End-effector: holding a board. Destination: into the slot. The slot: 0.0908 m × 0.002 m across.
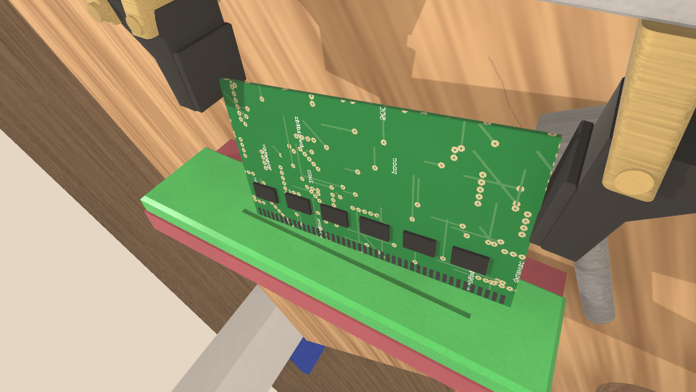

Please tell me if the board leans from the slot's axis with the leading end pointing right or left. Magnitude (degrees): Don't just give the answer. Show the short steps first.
Leading end at (364, 251)
50 mm back along its center line: (354, 105)
If it were straight, that would be at (372, 125)
The difference has a component of 18.2 px left
At about 4.31 px/mm, that's 18.2 / 4.31 = 4.2 mm
Its rear end leans asin(4.2 / 50) = 5° that way, so its leading end points right
=> Right, 5°
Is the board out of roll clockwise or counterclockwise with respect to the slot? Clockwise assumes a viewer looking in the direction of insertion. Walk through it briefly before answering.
Across its leading end, its midline runs from (263, 214) to (502, 302)
Matched to the slot, that would run from (261, 216) to (503, 299)
So it's rolled about 2° clockwise
=> Clockwise
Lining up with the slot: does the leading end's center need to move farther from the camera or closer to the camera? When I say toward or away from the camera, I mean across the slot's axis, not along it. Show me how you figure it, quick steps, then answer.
Leading end at (364, 251), slot at (344, 257)
Gap along the axis ≈ 10.7 mm
Pushed straight in, it lands at (363, 269)
Its miss has a component of 11.6 px closer to the camera
Scale that way ≈ 2.46 px/mm
Offset = 11.6 / 2.46 = 4.7 mm
=> Farther
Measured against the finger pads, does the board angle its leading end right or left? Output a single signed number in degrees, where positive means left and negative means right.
-8
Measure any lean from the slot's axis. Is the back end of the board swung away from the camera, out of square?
Yes
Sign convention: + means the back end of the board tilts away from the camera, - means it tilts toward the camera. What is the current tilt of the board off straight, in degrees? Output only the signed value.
+10
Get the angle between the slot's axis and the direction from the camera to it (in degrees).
33°
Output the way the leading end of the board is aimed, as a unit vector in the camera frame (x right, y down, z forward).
[0.07, 0.79, 0.61]
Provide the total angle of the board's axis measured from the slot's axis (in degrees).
11°
